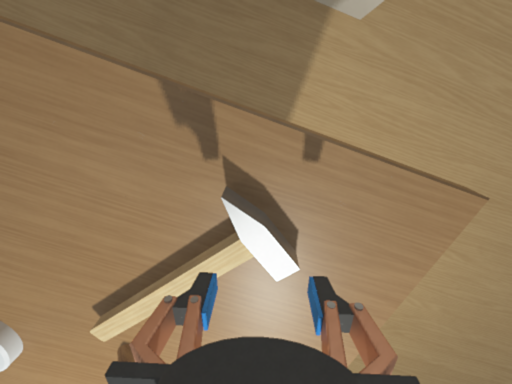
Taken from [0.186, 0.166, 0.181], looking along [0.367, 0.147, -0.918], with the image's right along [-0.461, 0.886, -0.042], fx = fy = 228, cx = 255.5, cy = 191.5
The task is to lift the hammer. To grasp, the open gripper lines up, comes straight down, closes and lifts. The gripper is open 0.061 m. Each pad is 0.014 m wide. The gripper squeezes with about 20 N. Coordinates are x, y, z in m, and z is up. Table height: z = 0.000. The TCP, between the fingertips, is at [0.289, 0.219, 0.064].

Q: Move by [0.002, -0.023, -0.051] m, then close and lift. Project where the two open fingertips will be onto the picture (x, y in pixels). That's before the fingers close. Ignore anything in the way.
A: [204, 228] and [274, 230]

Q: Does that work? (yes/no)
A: no

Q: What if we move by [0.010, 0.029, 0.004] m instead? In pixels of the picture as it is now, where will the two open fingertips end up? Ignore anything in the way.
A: [248, 311] and [337, 314]

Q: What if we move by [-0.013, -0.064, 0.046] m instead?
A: [74, 283] and [214, 288]

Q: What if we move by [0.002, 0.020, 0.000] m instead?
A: [242, 293] and [331, 296]

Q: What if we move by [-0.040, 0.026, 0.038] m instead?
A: [285, 306] and [415, 311]

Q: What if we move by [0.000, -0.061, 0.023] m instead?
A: [107, 269] and [217, 272]

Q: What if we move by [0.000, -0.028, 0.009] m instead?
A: [173, 274] and [270, 277]

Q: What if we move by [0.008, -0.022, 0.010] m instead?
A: [177, 288] and [274, 291]
